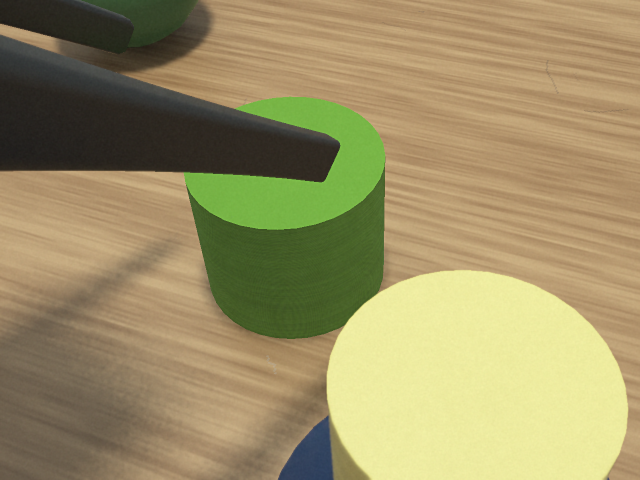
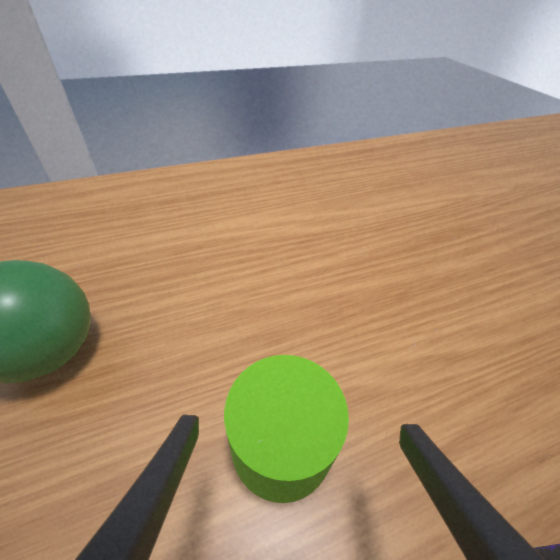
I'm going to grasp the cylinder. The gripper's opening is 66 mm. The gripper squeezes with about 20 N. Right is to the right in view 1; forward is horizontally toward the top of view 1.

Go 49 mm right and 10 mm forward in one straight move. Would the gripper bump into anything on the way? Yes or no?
No
